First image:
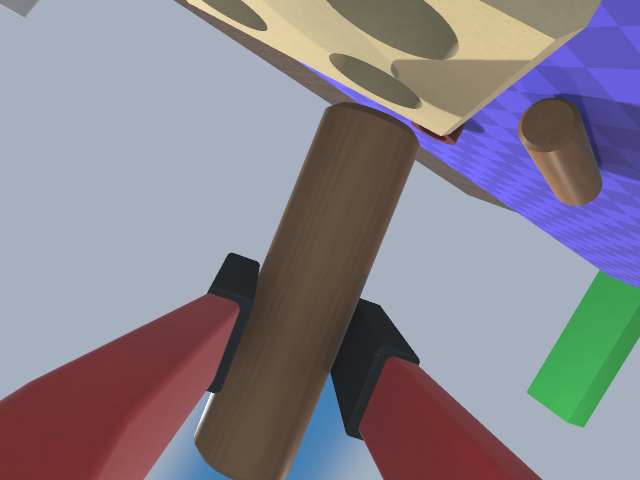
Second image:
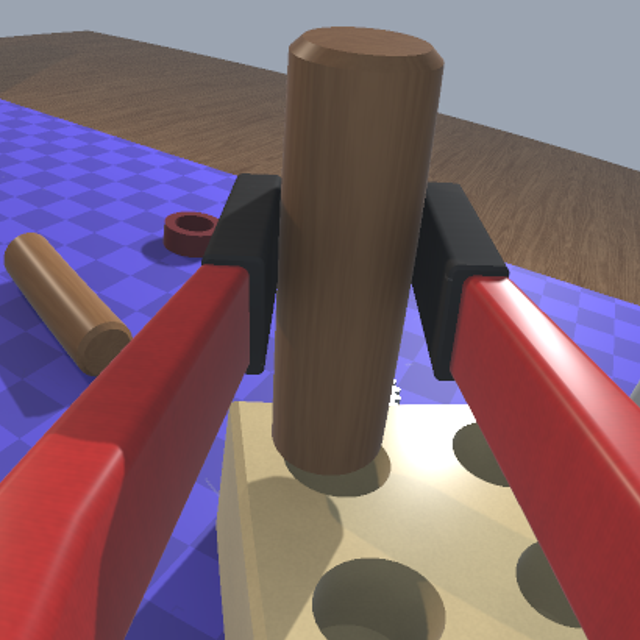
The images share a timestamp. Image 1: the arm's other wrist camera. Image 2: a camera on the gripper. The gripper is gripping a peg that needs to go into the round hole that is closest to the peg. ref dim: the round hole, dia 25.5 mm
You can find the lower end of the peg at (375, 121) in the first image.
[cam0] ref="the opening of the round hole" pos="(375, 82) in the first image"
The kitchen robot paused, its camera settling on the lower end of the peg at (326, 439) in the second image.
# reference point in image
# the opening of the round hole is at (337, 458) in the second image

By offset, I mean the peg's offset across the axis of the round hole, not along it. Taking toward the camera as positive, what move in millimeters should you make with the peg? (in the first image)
-3 mm
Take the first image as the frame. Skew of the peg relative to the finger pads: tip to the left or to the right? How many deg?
Right, 1.6 degrees
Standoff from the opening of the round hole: 0.009 m
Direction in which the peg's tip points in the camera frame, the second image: [-0.07, 0.89, 0.45]
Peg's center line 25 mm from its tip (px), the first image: (335, 219)
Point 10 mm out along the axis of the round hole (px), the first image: (355, 119)
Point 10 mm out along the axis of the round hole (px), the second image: (345, 426)
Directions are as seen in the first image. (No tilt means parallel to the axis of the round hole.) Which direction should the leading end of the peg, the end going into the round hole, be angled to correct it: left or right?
right
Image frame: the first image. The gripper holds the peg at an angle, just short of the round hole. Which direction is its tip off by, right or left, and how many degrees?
Left, 6.2 degrees
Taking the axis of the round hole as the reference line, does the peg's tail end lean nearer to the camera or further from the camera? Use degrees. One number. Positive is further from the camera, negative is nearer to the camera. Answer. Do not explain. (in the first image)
-5.6
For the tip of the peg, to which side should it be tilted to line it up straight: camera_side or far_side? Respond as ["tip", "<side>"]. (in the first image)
["tip", "camera_side"]
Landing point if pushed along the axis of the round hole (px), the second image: (320, 467)
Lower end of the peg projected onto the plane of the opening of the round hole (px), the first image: (393, 88)
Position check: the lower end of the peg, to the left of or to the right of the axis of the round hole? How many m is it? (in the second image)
Left, 0.003 m
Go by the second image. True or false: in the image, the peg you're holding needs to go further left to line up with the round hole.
False
